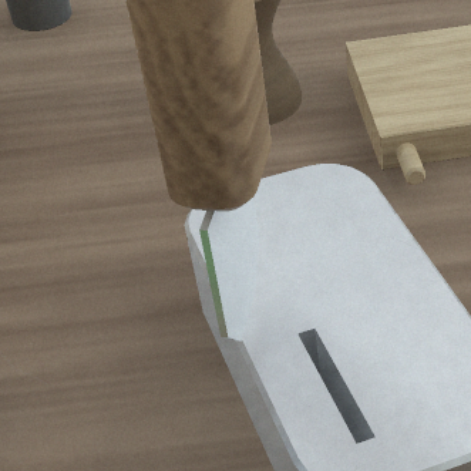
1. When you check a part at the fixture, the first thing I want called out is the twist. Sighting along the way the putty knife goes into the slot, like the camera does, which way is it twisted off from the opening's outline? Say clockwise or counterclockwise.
clockwise
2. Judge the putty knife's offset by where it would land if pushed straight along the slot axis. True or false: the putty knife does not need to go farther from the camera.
True
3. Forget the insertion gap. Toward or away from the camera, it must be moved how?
Toward the camera
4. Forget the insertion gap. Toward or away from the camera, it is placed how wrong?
Too far away from the camera
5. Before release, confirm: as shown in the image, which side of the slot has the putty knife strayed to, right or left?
Left
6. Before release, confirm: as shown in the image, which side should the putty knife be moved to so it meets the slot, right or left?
Right
